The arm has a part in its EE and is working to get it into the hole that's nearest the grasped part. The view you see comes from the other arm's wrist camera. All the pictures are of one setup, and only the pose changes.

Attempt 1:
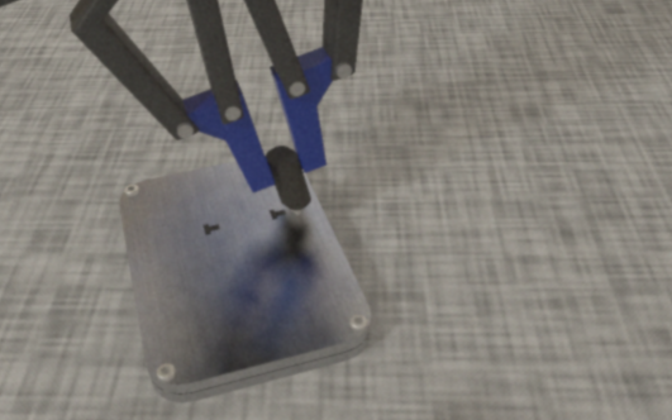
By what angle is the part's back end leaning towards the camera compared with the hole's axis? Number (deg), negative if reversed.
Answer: 2
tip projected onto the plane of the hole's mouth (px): [298, 210]
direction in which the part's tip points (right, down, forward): [0.23, 0.67, 0.70]
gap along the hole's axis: 0.8 mm

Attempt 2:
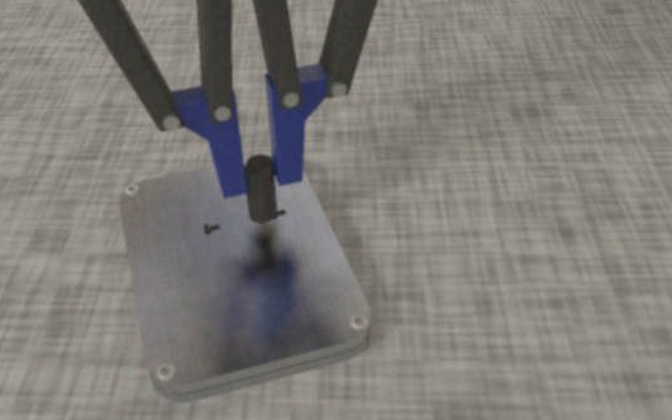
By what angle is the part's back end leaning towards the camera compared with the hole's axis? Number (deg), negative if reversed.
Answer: 0
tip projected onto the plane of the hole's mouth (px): [264, 221]
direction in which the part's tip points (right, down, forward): [0.04, 0.72, 0.69]
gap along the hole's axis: 0.2 mm

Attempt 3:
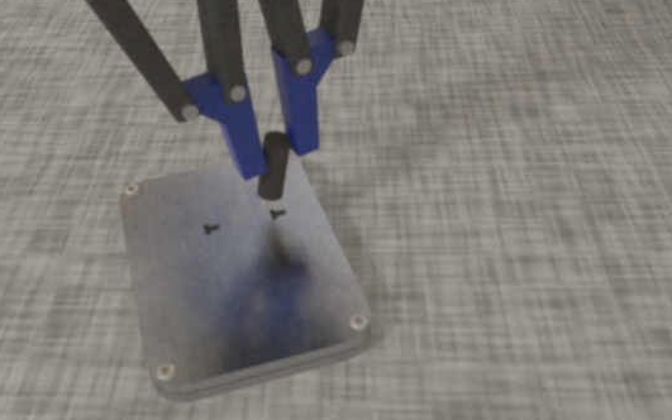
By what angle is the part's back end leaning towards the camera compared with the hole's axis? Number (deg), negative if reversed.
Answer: -3
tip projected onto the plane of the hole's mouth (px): [270, 214]
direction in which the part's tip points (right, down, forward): [-0.14, 0.76, 0.64]
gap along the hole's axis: 6.5 mm

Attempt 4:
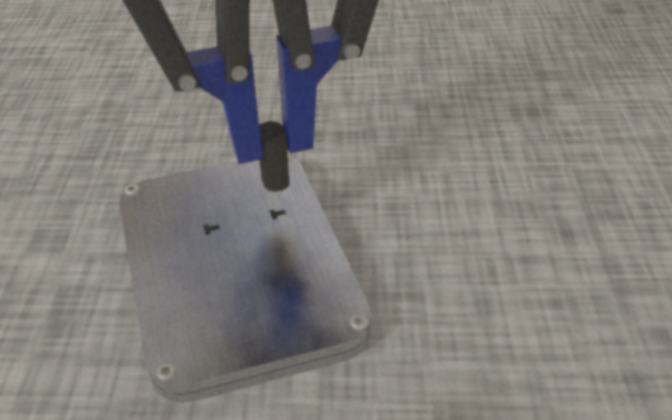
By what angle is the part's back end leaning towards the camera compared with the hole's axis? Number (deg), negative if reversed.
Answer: 0
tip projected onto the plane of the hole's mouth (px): [278, 213]
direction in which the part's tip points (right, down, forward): [0.04, 0.72, 0.69]
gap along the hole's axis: 10.4 mm

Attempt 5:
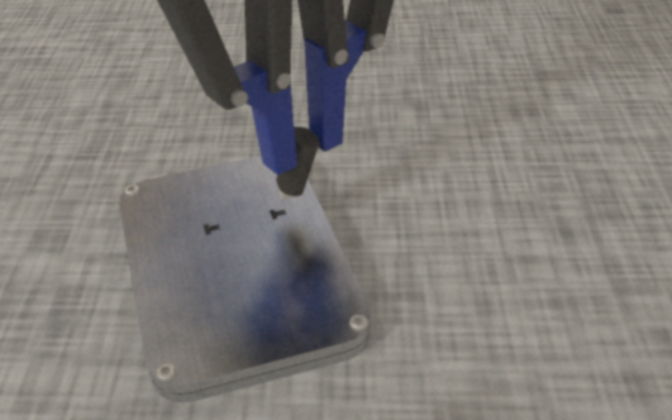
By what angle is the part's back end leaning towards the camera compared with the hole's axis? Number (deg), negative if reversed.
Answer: -4
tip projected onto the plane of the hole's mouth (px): [287, 213]
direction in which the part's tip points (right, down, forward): [-0.26, 0.76, 0.60]
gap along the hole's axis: 7.8 mm

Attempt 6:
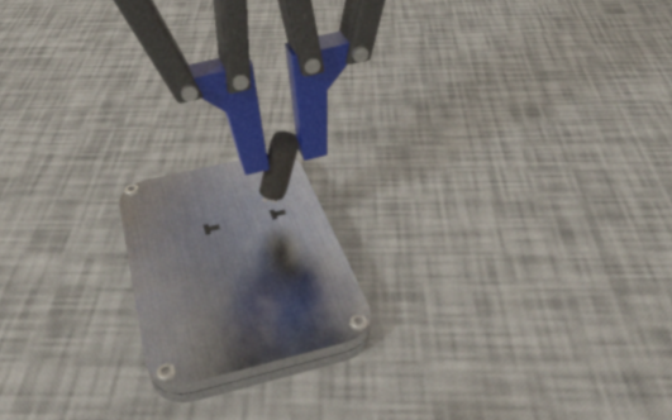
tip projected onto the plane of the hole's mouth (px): [272, 217]
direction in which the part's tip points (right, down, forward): [-0.21, 0.72, 0.66]
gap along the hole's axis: 8.3 mm

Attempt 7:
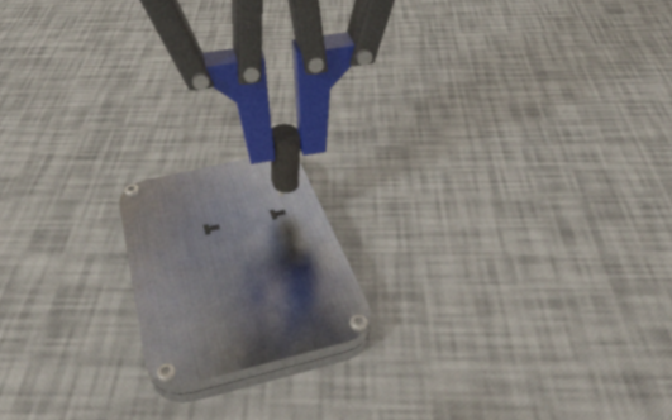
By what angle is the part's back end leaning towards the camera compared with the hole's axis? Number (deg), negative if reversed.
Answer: 0
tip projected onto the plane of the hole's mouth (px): [285, 205]
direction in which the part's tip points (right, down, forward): [-0.03, 0.72, 0.69]
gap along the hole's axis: 6.5 mm

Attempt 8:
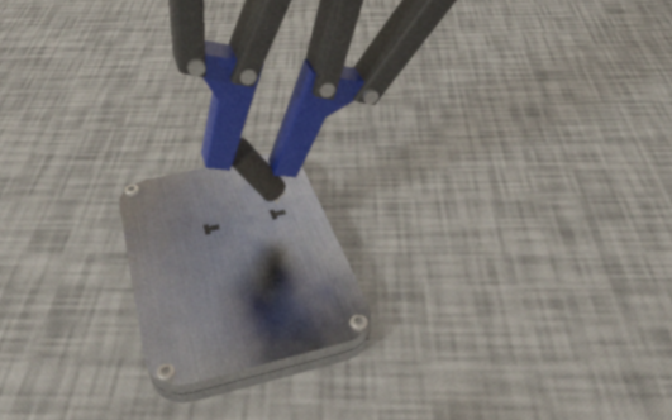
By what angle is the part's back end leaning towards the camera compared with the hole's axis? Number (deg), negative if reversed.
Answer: 6
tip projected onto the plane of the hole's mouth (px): [281, 220]
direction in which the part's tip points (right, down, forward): [0.51, 0.52, 0.69]
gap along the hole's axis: 11.6 mm
